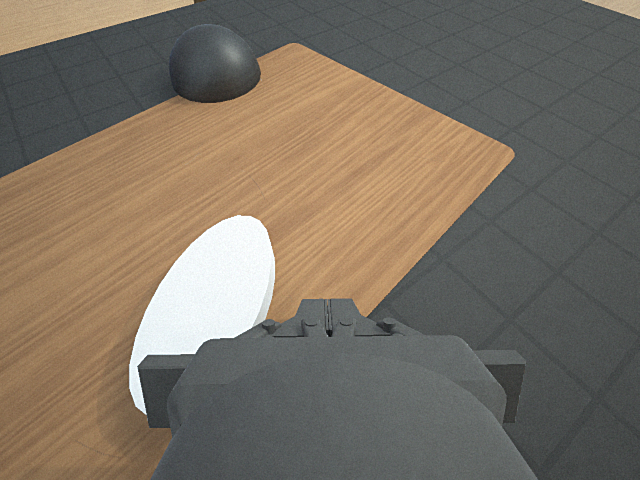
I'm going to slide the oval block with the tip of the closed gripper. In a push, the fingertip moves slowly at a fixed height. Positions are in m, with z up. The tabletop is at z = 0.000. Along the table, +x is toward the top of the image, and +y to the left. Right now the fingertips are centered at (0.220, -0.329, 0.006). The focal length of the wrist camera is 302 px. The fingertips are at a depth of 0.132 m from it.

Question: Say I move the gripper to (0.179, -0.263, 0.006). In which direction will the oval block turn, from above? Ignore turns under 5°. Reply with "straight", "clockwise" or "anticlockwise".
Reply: clockwise

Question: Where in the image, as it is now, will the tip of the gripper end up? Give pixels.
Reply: (147, 415)

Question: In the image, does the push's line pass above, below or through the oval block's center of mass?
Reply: Below it
